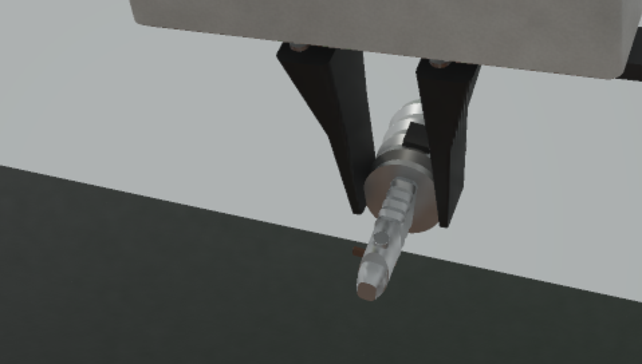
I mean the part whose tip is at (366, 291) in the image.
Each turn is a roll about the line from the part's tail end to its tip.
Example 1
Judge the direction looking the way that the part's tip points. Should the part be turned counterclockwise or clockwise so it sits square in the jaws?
Clockwise

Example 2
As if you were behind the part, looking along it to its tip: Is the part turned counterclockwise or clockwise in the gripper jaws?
Counterclockwise
